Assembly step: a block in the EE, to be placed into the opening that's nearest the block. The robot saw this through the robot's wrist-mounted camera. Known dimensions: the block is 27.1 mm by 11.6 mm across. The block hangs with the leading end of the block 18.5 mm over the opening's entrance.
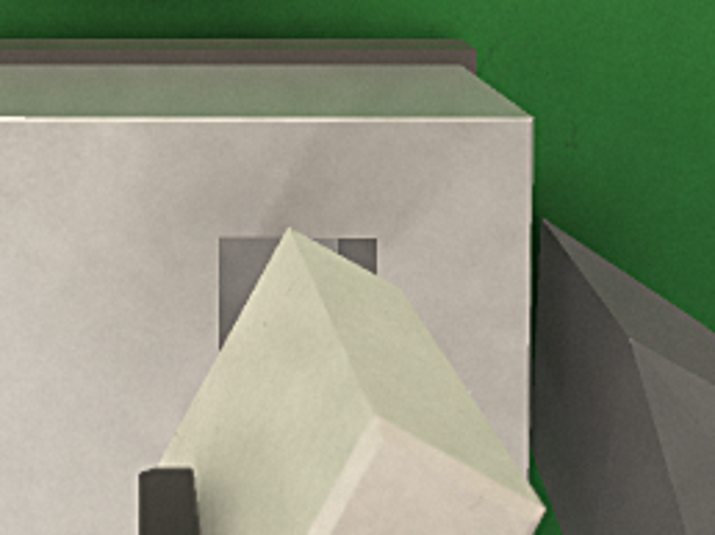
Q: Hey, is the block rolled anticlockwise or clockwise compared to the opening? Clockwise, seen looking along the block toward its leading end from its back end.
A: clockwise
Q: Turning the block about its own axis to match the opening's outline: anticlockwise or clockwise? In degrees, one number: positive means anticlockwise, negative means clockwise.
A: 29
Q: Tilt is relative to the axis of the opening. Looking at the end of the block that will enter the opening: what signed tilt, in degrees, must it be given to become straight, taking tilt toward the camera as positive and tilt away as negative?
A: 3°
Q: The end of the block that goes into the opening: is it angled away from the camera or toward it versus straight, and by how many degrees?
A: Away from the camera, 3°
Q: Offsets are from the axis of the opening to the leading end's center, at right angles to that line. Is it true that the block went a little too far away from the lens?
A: No
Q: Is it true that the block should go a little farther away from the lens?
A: Yes
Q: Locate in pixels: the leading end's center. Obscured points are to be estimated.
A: (271, 383)
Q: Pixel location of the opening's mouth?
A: (297, 385)
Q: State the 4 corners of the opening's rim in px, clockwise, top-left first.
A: (218, 237), (376, 237), (374, 532), (218, 531)
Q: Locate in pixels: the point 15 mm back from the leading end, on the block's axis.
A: (295, 465)
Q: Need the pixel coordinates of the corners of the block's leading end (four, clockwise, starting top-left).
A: (290, 236), (385, 288), (253, 530), (158, 477)
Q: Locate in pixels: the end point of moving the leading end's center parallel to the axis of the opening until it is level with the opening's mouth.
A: (250, 301)
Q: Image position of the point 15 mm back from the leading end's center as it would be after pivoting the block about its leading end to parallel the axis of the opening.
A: (295, 474)
